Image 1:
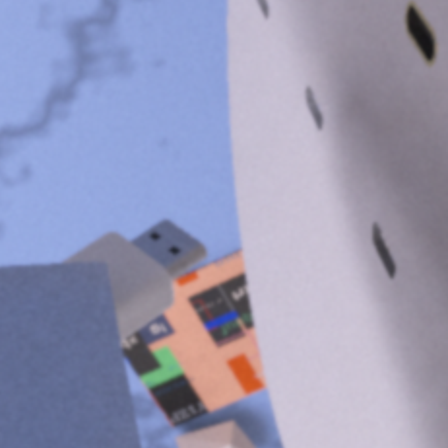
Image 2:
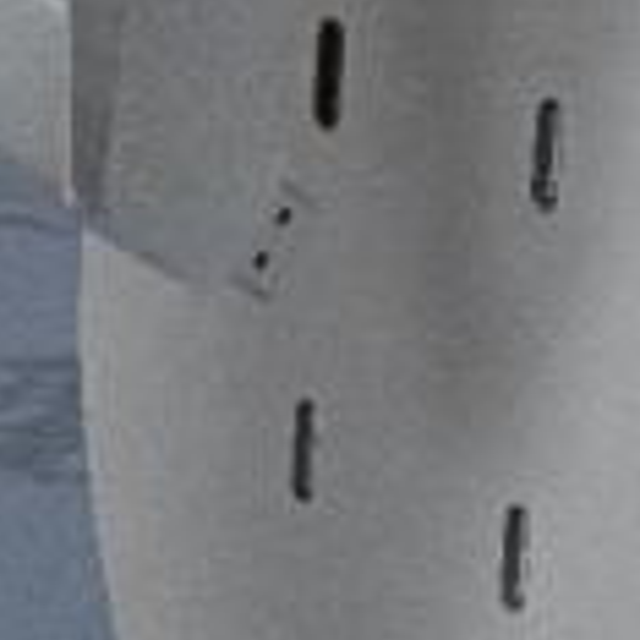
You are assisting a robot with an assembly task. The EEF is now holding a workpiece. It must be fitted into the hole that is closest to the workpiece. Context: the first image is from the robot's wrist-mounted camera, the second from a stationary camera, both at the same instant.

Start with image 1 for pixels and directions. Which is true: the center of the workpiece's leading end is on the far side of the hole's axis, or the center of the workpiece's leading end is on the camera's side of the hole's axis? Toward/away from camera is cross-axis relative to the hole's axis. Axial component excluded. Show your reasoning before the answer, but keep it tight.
Image 1: tip at (186, 237), hole at (383, 250)
Image 2: tip at (288, 250), hole at (547, 156)
Let g be the gap along the axis, d the offset away from image 1's camera, and s the offset downward in image 1
s ≈ -3.7 mm
In image 1 it looks 23.2 mm out along the axis: 0.95 g + 0.31 d = 23.2
In image 2 it looks 4.9 mm across the axis (down is positive): 0.93 d - 0.38 s = 4.9
Solving: g = 23.2 mm, d = 3.8 mm
=> far side
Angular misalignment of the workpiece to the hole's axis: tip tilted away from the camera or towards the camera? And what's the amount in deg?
away, 19°
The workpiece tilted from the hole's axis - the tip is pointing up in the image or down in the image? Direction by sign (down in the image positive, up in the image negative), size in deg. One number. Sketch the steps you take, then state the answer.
Tip at (186, 237)
10 mm back along its center line: (123, 278)
If it were straight, that would be at (105, 244)
The difference has a component of 36.1 px down in the image
At about 8.22 px/mm, that's 36.1 / 8.22 = 4.4 mm
Its tail end leans asin(4.4 / 10) = 26° that way, so its tip points up in the image
=> -26
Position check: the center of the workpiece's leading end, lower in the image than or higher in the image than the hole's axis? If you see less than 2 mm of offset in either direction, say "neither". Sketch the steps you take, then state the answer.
Tip at (186, 237), hole at (383, 250)
Gap along the axis ≈ 23.1 mm
Pushed straight in, it lands at (371, 221)
Its miss has a component of 30.3 px up in the image
Scale that way ≈ 8.19 px/mm
Offset = 30.3 / 8.19 = 3.7 mm
=> higher
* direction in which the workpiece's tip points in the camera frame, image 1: [0.80, -0.51, 0.32]
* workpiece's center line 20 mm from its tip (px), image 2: (121, 145)
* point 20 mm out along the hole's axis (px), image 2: (331, 179)
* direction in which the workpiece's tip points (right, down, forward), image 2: [0.59, 0.37, 0.72]
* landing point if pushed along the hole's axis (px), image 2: (538, 221)
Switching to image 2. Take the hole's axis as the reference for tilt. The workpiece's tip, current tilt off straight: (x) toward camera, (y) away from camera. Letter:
y
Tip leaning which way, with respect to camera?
Away from the camera.
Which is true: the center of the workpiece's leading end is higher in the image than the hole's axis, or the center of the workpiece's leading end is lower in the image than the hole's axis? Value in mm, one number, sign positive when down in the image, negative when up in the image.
4.9
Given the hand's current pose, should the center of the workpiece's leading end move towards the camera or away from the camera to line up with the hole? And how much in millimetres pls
towards, 2.0 mm
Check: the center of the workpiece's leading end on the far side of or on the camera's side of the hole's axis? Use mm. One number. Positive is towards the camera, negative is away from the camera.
-2.0
